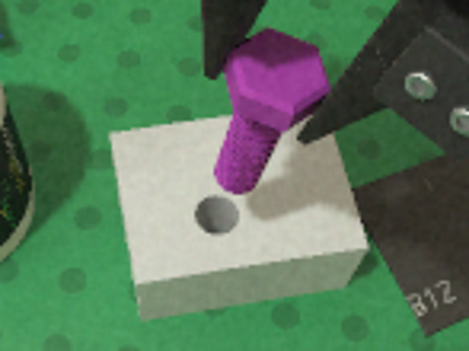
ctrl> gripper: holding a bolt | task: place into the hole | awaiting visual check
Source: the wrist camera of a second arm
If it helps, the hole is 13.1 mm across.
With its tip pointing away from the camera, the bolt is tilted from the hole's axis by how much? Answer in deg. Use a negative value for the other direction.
+2.8
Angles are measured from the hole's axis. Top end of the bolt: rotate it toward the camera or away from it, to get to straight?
Away
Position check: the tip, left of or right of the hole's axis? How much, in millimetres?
Right, 4 mm
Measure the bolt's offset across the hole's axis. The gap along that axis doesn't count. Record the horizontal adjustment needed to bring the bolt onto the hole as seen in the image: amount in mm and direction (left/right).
4 mm left
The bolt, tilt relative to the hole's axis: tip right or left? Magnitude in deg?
Left, 6.3 deg
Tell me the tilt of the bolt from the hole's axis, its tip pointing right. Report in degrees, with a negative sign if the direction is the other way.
-6.3
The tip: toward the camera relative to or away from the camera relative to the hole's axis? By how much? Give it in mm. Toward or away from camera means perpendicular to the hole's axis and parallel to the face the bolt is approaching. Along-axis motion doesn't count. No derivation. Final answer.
Toward, 4 mm
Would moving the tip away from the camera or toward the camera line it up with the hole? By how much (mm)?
Away, 4 mm
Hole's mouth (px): (217, 214)
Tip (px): (236, 174)
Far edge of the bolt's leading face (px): (239, 155)
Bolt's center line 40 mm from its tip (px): (271, 89)
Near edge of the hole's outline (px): (214, 234)
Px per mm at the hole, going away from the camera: 3.0
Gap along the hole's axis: 31 mm
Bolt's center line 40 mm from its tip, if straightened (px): (251, 78)
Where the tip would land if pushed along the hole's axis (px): (227, 227)
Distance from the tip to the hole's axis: 5 mm
